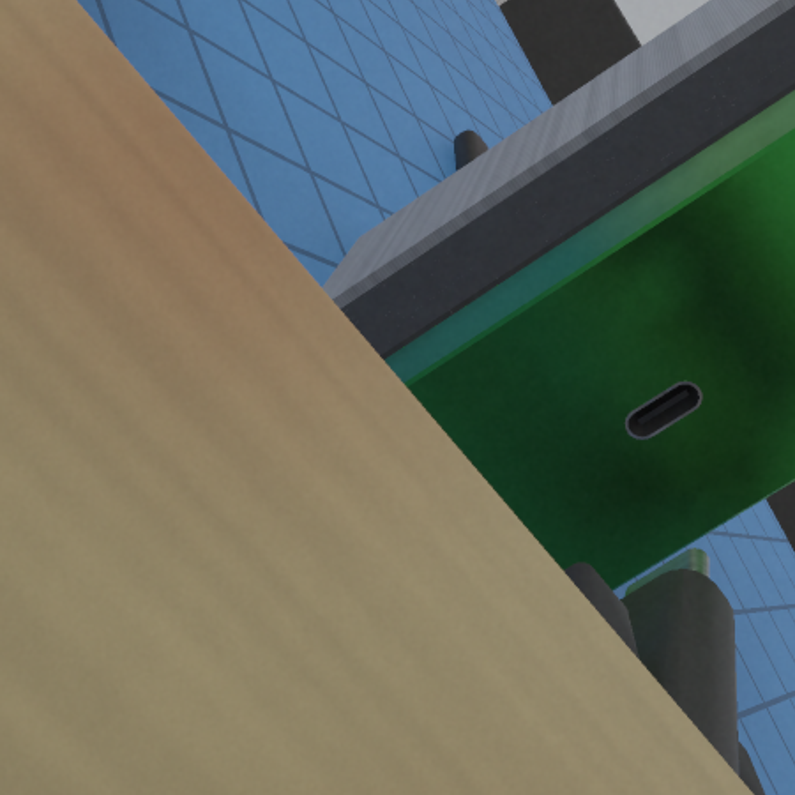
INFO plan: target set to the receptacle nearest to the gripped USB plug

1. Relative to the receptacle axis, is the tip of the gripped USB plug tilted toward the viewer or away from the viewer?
away
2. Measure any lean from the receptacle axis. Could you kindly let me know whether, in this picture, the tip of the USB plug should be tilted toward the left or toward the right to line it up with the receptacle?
The tip should be tilted toward the left.
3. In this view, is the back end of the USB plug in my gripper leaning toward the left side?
Yes
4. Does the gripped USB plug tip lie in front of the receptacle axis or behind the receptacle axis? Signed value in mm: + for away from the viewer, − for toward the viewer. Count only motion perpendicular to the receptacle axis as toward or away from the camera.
-0.5
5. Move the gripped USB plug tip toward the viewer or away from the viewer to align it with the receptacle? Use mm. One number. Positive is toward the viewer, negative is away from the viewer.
-0.5
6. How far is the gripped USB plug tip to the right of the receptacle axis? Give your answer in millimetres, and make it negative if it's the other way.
-0.6
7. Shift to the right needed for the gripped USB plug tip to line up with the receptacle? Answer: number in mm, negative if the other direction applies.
0.6
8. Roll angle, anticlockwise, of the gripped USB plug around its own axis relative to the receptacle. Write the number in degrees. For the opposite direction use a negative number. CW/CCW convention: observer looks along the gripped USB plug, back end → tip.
1
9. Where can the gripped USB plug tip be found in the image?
(667, 576)
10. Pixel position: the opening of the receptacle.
(663, 410)
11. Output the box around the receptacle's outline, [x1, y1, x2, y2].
[628, 383, 698, 436]
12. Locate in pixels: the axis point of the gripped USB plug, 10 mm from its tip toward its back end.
(662, 645)
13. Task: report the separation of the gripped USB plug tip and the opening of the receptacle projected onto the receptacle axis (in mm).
32.9
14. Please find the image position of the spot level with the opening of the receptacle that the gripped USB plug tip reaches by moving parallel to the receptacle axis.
(658, 406)
